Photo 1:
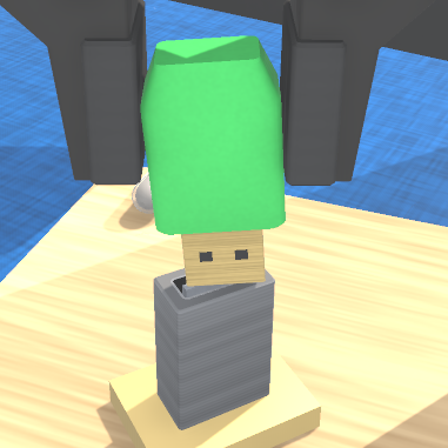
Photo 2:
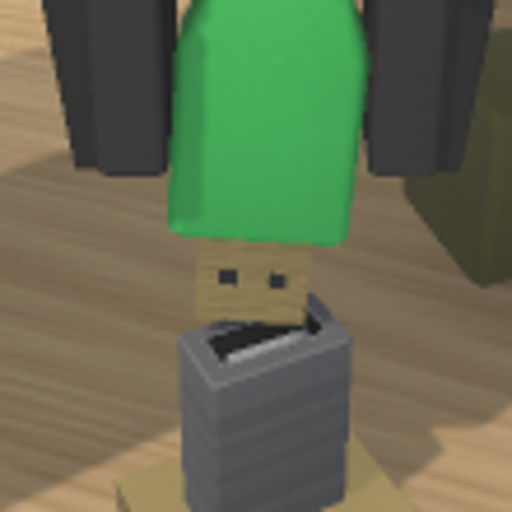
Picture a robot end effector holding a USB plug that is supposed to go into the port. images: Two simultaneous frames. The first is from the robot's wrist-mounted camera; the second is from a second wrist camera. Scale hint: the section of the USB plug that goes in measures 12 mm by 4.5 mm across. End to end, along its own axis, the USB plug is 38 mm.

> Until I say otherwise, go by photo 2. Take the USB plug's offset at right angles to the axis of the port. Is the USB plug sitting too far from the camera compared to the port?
Yes
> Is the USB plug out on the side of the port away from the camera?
Yes
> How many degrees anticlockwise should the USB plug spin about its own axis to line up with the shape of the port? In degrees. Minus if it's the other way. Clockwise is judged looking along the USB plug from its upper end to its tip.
28
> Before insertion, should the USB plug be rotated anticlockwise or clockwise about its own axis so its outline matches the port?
anticlockwise
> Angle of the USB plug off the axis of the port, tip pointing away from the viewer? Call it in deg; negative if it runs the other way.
-2
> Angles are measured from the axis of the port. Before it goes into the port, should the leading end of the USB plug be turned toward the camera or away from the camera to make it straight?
away
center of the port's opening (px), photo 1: (214, 277)
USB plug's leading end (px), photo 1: (226, 275)
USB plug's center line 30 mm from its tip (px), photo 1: (211, 105)
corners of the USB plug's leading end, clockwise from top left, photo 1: (187, 268), (264, 263), (265, 283), (186, 287)
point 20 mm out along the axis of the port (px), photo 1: (214, 168)
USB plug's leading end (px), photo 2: (249, 310)
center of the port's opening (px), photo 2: (265, 334)
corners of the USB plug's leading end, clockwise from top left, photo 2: (195, 294), (303, 301), (304, 326), (193, 319)
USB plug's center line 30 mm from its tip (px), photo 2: (271, 61)
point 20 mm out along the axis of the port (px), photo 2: (266, 178)
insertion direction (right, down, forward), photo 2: [-0.02, 0.89, 0.45]
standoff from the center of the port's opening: 1.9 mm
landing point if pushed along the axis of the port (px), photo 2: (249, 324)
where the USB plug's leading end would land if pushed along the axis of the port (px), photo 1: (225, 285)
